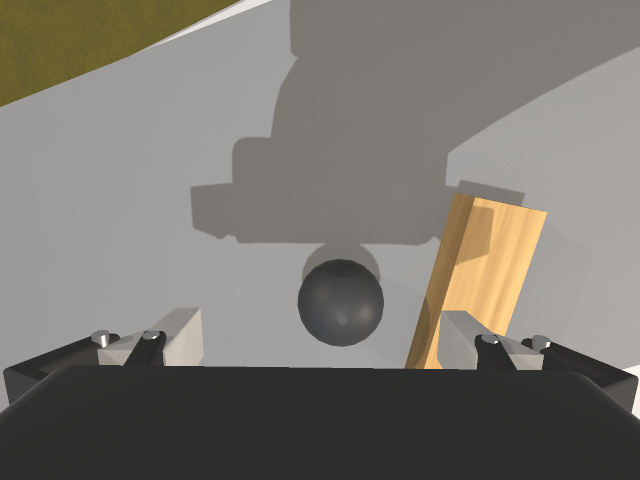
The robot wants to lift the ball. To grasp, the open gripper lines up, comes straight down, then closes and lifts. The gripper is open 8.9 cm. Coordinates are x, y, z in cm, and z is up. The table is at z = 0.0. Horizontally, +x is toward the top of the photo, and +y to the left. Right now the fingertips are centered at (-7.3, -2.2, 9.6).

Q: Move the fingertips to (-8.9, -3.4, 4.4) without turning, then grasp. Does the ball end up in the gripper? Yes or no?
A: No

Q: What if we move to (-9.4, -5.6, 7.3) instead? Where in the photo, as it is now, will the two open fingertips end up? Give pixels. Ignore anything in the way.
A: (295, 352) and (493, 354)

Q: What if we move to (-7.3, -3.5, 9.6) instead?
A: (235, 332) and (472, 335)

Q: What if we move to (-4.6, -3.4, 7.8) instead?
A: (239, 252) and (458, 254)

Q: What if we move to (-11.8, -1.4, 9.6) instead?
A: (189, 436) and (410, 439)

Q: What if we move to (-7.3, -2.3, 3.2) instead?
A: (241, 278) and (403, 280)

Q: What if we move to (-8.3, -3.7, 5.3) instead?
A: (261, 310) and (439, 312)

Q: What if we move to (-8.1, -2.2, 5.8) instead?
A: (228, 312) and (412, 314)
